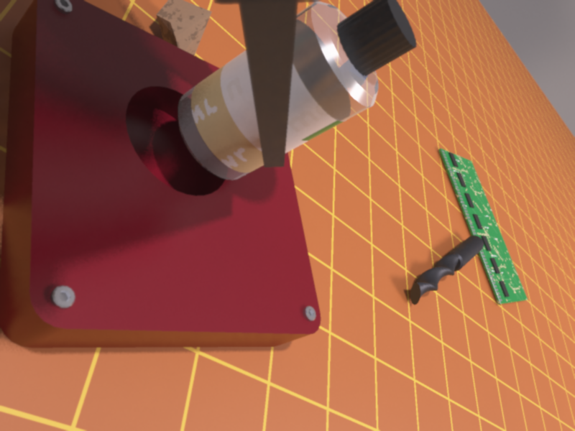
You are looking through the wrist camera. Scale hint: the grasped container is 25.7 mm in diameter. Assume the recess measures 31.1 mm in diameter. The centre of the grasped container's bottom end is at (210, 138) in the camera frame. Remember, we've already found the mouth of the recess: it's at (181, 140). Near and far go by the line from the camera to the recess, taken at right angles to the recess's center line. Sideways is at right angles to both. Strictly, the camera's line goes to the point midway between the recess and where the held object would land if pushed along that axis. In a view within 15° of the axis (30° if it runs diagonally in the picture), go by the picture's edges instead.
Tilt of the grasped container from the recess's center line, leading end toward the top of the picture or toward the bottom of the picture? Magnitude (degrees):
5° up
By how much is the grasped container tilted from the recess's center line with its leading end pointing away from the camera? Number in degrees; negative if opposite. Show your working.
Leading end at (210, 138)
50 mm back along its center line: (375, 35)
If it were straight, that would be at (361, 22)
The difference has a component of 5.6 px further from the camera
At about 1.54 px/mm, that's 5.6 / 1.54 = 3.6 mm
Its rear end leans asin(3.6 / 50) = 4° that way, so its leading end points nearer to the camera
Answer: -4
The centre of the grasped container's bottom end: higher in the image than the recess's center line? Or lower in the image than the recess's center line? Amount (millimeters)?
4.1 mm lower
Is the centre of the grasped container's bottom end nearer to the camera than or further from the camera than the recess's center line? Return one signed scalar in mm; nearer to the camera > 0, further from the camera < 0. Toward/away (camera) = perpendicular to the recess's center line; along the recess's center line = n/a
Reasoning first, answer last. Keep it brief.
Leading end at (210, 138), recess at (181, 140)
Gap along the axis ≈ 2.3 mm
Pushed straight in, it lands at (204, 142)
Its miss has a component of 17.3 px further from the camera
Scale that way ≈ 2.46 px/mm
Offset = 17.3 / 2.46 = 7.0 mm
Answer: -7.0
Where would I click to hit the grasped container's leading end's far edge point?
(226, 124)
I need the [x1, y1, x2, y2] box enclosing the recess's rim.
[125, 86, 228, 195]
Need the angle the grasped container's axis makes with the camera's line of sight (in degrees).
56
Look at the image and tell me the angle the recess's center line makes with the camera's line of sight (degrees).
49
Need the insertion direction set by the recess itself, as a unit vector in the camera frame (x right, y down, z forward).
[-0.72, 0.39, 0.58]
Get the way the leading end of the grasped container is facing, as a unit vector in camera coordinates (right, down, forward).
[-0.78, 0.36, 0.50]
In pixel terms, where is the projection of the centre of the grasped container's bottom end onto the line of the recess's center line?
(186, 135)
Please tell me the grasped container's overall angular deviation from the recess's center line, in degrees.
6
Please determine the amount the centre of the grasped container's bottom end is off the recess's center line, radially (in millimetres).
8.1
